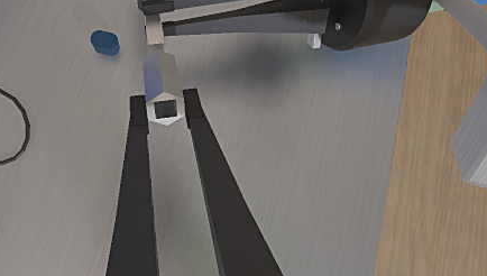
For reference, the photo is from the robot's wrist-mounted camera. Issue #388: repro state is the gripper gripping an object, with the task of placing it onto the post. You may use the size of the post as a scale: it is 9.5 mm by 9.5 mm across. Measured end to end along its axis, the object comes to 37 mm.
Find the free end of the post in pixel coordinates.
(157, 51)
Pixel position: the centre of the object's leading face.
(159, 64)
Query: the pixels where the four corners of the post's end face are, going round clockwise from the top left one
(147, 44), (165, 42), (166, 57), (149, 59)
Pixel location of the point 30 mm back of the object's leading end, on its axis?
(164, 100)
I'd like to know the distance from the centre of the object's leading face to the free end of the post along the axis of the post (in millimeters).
10.3 mm
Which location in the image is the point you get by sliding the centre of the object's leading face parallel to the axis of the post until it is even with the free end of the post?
(157, 53)
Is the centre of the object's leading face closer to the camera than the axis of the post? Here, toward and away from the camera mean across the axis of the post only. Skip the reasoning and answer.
No
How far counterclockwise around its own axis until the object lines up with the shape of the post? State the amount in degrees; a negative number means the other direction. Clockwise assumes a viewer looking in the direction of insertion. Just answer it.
0
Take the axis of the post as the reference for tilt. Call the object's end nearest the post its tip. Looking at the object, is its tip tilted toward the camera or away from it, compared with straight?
away
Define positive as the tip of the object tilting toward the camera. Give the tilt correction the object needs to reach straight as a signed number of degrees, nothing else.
3
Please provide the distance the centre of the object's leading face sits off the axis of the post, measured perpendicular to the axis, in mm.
1.8 mm
